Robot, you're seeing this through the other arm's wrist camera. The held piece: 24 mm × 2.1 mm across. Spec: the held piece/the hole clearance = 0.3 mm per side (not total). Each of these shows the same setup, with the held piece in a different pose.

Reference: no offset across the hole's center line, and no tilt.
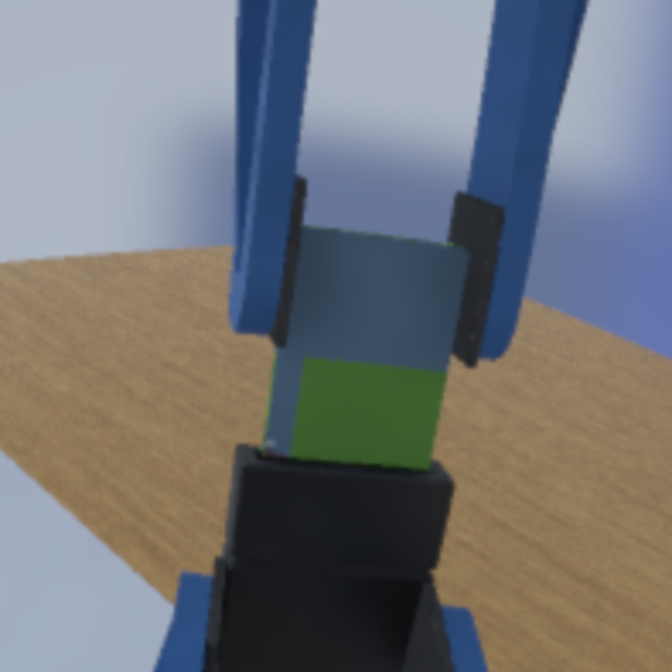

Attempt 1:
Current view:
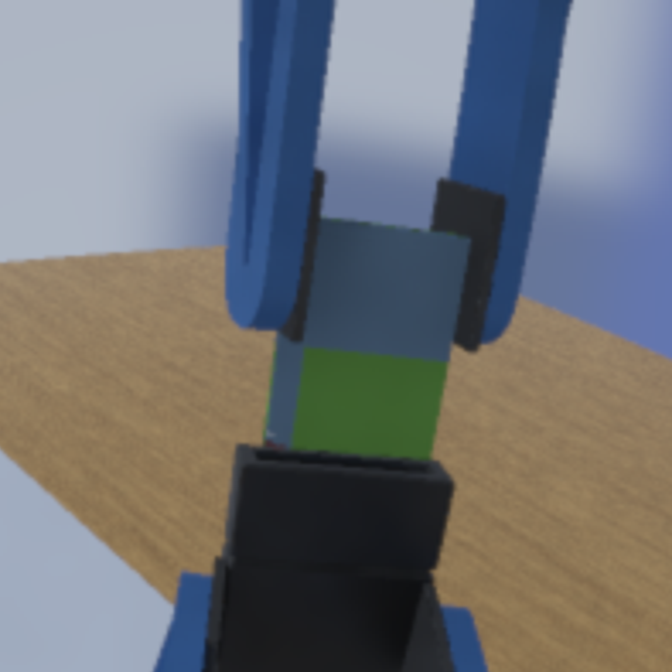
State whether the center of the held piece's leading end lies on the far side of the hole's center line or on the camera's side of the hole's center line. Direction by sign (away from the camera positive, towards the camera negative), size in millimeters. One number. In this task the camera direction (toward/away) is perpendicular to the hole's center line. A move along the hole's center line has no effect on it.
-0.2
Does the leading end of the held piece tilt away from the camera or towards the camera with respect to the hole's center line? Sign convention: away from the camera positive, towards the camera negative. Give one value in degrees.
-0.2
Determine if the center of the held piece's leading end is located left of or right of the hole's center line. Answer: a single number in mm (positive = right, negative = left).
-0.1
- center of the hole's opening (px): [346, 461]
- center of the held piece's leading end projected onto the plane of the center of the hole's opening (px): [345, 462]

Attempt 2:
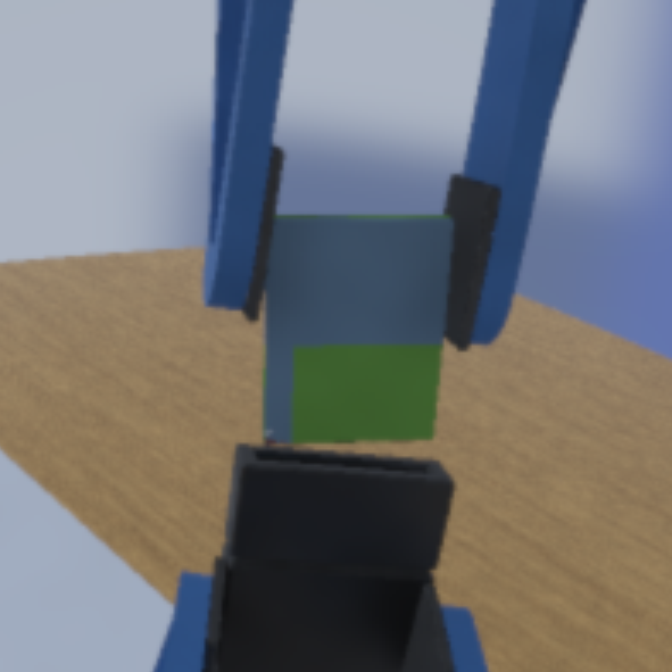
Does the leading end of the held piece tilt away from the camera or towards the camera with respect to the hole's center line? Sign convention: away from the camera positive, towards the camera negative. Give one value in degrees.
8.0
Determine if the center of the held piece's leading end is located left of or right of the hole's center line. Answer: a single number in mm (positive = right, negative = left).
-0.1
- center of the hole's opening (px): [346, 461]
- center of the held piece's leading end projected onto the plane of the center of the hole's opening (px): [345, 461]

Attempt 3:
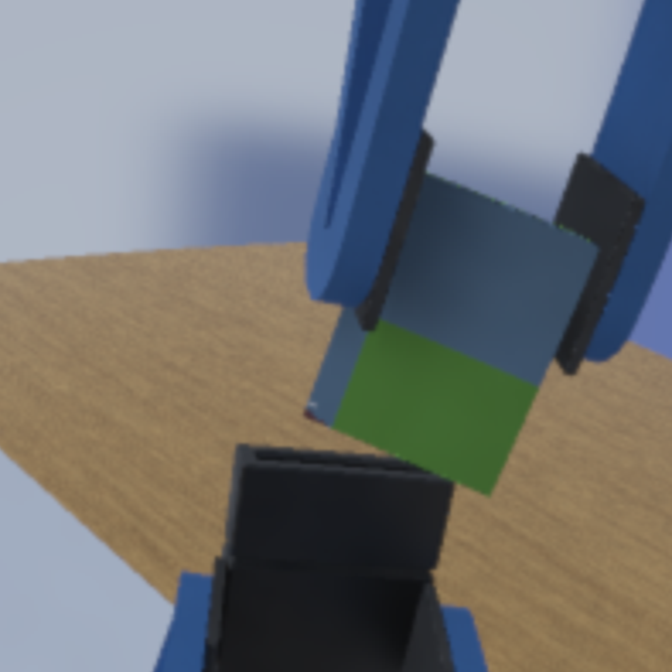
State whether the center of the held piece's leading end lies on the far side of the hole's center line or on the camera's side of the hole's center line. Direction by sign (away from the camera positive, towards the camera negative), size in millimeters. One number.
-21.3
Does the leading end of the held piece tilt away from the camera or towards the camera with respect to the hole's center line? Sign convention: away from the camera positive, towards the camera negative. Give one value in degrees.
1.8
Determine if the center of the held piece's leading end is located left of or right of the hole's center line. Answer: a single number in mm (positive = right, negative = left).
6.3
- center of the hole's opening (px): [346, 461]
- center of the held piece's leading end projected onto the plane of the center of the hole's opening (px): [383, 527]

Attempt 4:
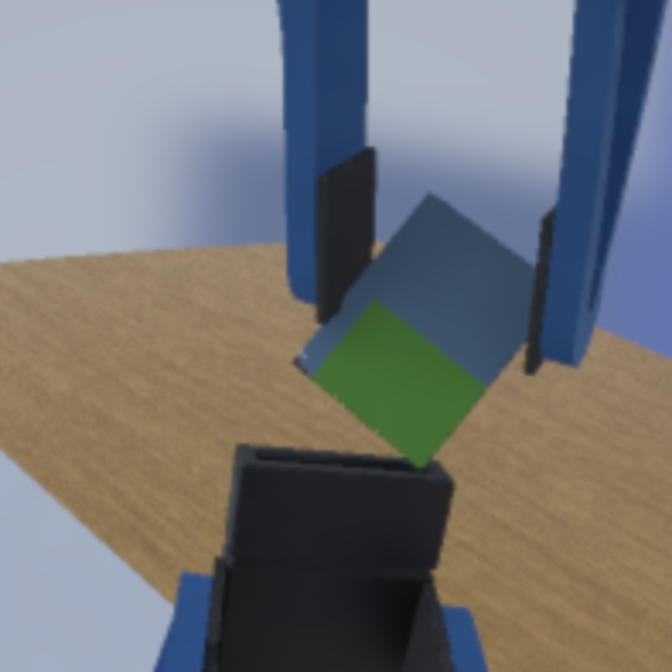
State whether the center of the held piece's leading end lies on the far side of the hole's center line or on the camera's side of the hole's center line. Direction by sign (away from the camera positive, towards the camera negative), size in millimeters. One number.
1.9
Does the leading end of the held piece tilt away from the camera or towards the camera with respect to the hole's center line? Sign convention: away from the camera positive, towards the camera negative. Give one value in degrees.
-14.6
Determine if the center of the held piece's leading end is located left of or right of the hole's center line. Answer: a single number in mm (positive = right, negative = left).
0.2
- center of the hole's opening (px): [346, 461]
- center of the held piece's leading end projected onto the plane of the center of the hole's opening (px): [348, 457]

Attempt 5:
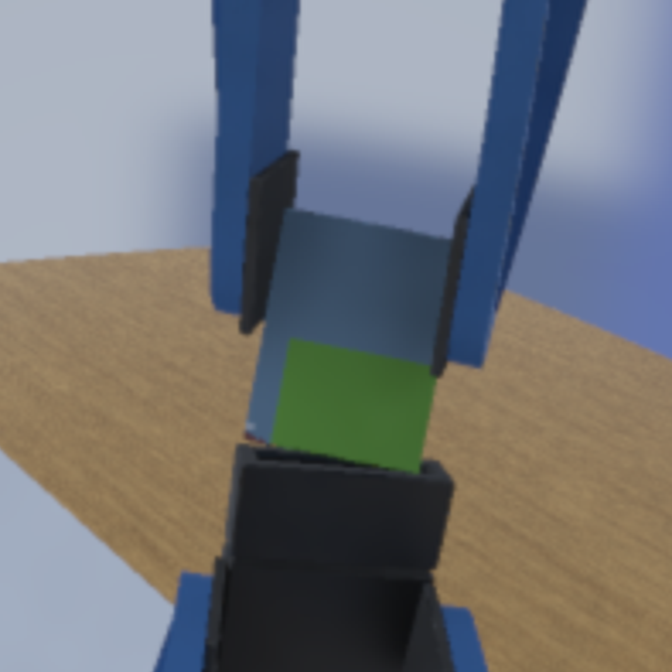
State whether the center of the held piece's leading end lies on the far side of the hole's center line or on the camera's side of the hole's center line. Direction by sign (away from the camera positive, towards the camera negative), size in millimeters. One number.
-5.6
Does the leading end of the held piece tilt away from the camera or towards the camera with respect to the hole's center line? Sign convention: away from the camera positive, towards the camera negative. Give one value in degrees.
-16.3
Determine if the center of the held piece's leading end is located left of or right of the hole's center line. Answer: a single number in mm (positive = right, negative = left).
-2.2
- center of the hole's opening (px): [346, 461]
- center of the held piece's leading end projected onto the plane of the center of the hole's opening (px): [328, 472]

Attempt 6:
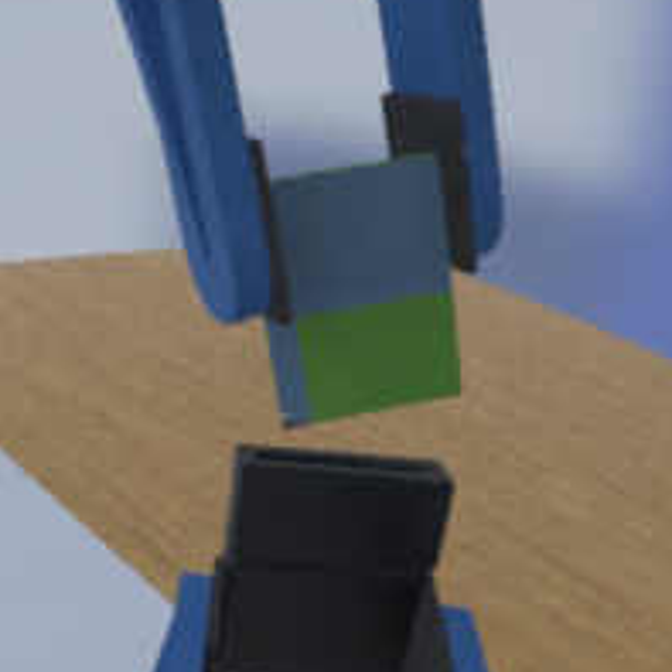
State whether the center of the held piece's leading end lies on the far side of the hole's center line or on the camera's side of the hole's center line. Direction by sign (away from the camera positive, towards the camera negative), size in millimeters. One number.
-7.4
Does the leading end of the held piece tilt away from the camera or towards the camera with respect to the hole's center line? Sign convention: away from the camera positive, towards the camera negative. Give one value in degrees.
8.6
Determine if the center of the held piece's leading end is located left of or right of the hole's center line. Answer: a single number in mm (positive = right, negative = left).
2.4
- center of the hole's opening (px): [346, 461]
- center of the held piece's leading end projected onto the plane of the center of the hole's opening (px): [360, 482]

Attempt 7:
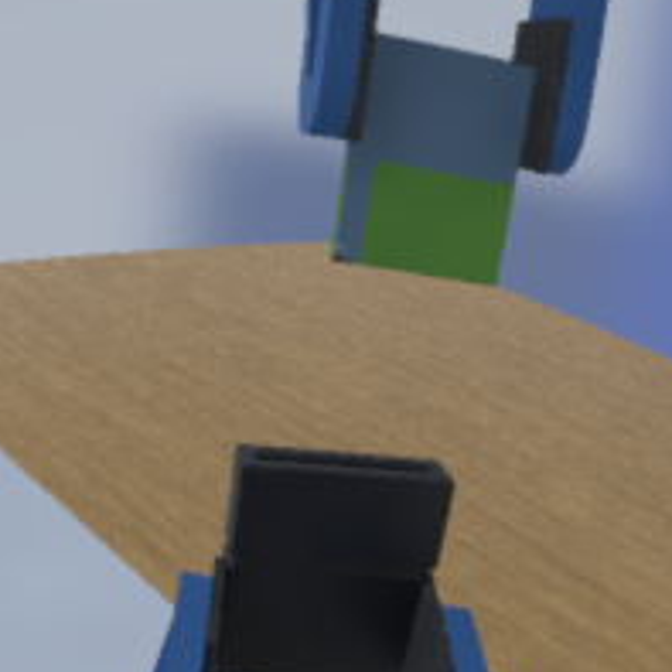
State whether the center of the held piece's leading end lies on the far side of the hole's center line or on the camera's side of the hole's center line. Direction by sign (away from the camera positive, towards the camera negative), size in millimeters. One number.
7.0
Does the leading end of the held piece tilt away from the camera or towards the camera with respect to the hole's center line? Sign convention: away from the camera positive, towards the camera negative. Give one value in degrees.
-2.2
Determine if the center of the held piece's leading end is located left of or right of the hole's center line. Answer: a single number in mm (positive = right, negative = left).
5.0
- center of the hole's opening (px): [346, 461]
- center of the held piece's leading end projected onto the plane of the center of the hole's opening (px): [383, 452]
